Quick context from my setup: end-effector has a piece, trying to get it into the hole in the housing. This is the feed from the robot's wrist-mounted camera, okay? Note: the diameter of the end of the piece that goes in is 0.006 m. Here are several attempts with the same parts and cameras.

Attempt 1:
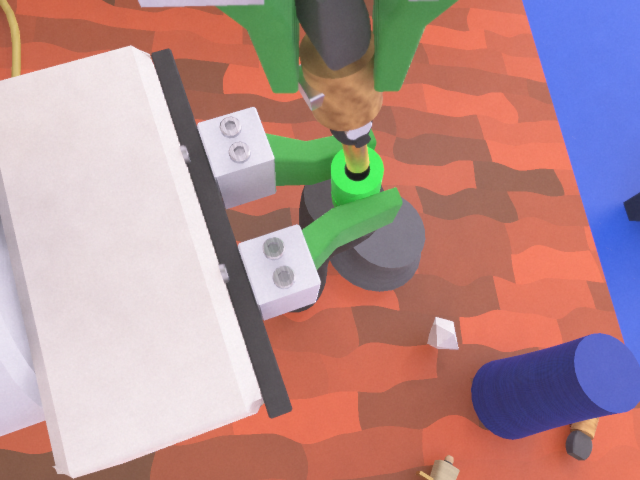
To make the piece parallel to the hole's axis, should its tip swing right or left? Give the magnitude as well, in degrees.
8.0 deg left
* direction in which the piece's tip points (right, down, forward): [0.17, 0.38, 0.91]

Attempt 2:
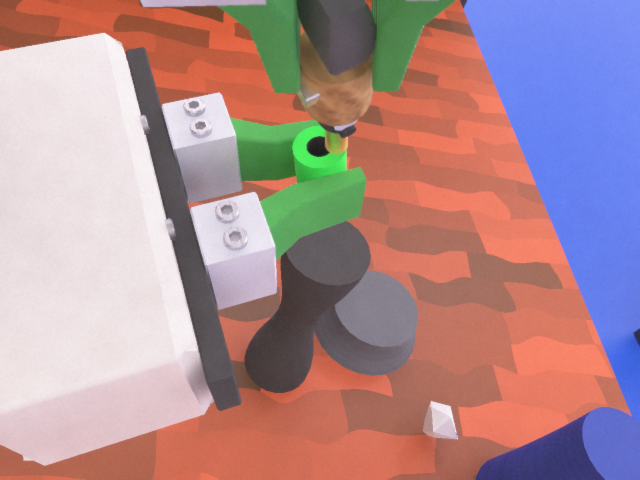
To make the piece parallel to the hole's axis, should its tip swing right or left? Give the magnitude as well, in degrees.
0.0 deg
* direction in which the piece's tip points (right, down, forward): [0.04, 0.25, 0.97]

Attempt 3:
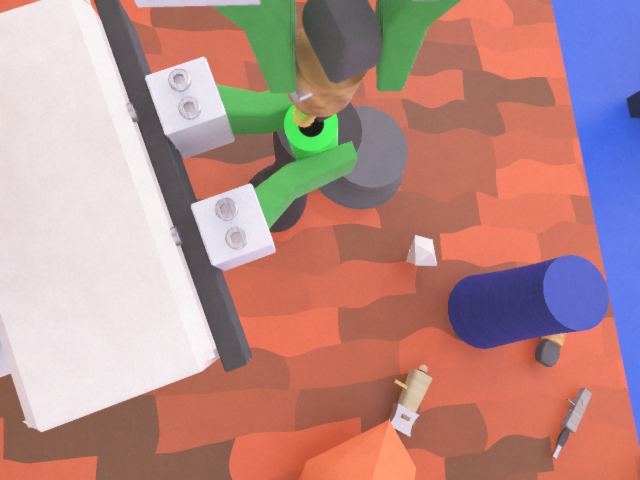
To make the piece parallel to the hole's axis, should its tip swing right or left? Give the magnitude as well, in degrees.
11.1 deg right
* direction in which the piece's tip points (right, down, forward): [-0.15, 0.06, 0.99]

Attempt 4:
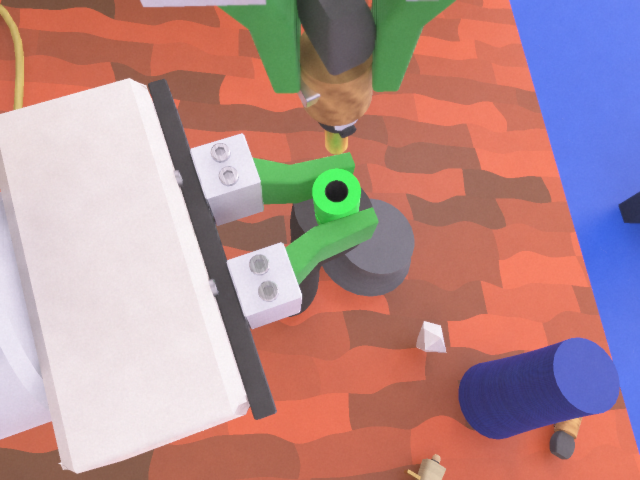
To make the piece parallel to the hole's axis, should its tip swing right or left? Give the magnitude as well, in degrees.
0.0 deg
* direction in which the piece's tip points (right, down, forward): [0.04, 0.25, 0.97]

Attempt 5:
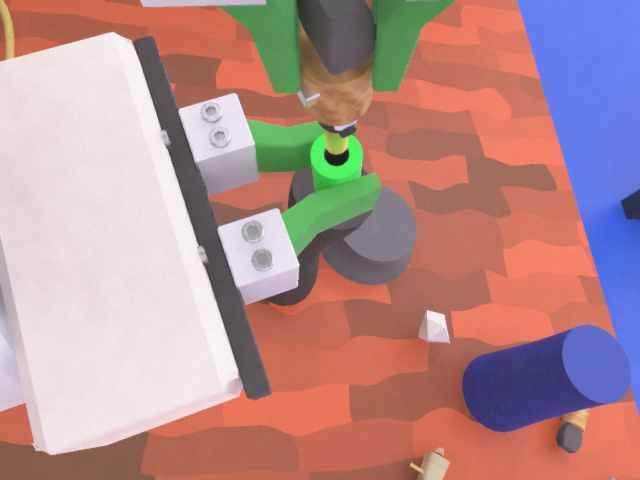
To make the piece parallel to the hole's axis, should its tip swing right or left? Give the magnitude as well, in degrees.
0.0 deg
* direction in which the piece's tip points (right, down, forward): [0.04, 0.25, 0.97]

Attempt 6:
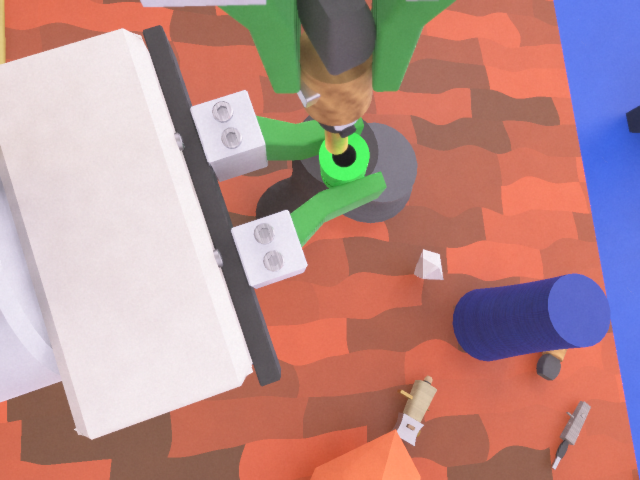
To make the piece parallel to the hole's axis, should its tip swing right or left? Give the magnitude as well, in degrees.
0.5 deg left
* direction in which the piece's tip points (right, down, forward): [0.04, 0.25, 0.97]

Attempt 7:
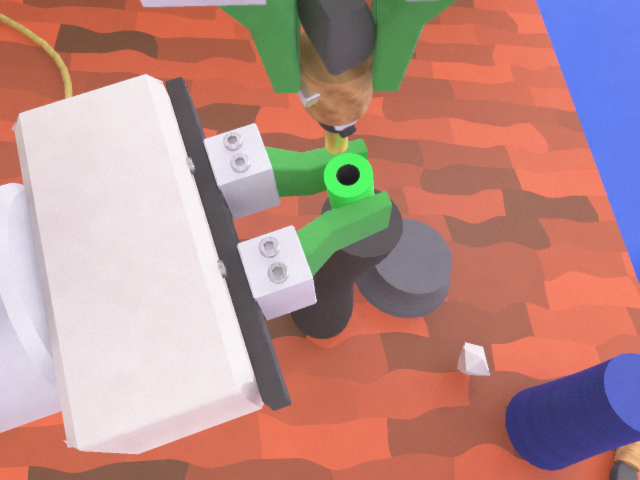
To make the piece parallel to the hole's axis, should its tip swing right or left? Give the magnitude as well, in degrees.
4.5 deg right
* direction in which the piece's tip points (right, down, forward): [0.04, 0.25, 0.97]
